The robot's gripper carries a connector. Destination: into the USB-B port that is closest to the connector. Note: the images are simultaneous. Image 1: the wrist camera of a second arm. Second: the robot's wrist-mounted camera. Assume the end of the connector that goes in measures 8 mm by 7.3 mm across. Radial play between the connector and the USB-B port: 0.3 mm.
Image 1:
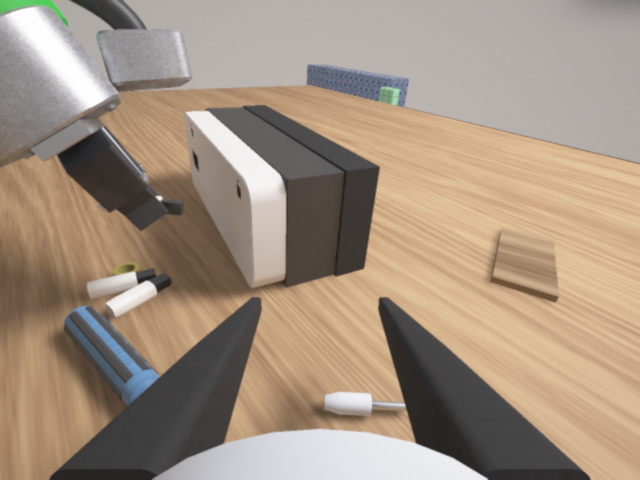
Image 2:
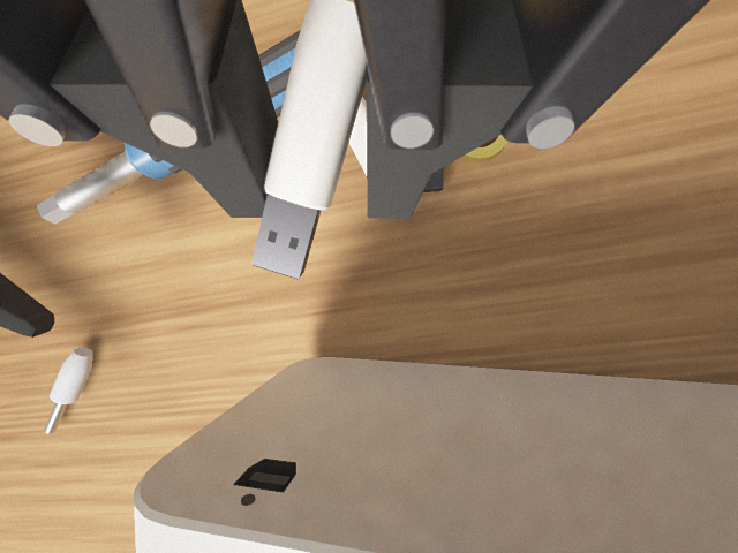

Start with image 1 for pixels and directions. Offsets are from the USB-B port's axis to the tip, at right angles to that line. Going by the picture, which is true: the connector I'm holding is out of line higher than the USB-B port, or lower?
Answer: lower

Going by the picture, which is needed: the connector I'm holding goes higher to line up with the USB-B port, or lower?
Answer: higher

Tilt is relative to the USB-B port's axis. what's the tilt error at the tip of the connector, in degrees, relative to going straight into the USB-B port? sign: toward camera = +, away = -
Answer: +14.7°

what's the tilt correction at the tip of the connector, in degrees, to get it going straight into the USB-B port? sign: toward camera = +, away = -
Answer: -14.7°

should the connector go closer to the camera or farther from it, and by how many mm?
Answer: closer to the camera, 2.1 mm

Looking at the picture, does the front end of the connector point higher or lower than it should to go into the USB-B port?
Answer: lower

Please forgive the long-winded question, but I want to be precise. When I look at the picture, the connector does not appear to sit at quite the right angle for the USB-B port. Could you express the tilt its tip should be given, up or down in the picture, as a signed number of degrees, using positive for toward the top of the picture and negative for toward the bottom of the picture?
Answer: +15.4°
